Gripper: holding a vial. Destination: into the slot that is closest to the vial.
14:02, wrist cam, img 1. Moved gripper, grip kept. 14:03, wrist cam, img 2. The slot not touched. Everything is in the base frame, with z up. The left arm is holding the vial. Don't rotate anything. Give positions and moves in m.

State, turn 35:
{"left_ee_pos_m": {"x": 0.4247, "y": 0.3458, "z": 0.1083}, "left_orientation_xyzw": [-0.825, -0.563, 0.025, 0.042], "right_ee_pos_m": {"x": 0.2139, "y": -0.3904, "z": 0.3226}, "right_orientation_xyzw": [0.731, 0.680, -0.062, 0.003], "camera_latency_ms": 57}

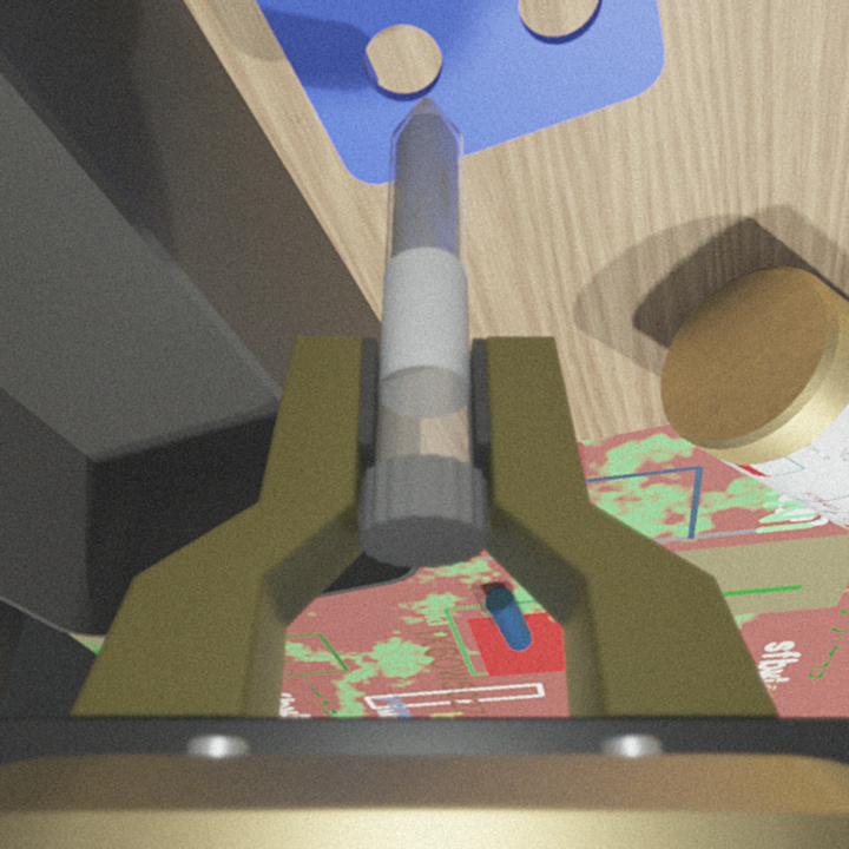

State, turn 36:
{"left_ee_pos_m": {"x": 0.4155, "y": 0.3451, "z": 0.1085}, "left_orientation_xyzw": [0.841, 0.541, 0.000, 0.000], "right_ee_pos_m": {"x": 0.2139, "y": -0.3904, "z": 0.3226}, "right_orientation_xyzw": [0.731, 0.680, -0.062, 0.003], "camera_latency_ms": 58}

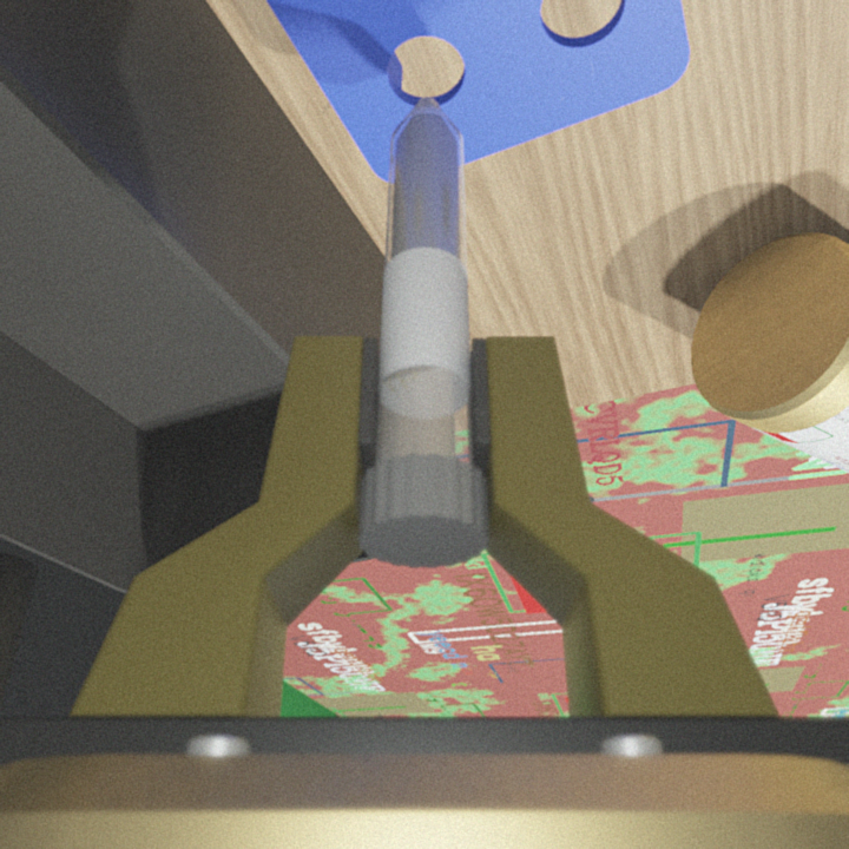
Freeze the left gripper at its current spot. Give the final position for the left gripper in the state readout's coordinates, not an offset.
{"x": 0.4155, "y": 0.3451, "z": 0.1085}
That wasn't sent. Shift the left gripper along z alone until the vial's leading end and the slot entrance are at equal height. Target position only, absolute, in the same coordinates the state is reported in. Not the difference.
{"x": 0.4155, "y": 0.3451, "z": 0.0990}
